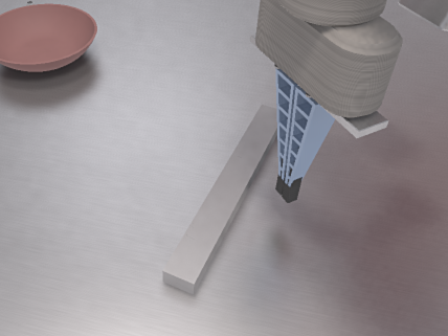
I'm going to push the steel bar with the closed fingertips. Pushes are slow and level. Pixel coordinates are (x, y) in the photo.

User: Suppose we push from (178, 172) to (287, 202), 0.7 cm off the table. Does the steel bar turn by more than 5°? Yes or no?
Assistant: Yes
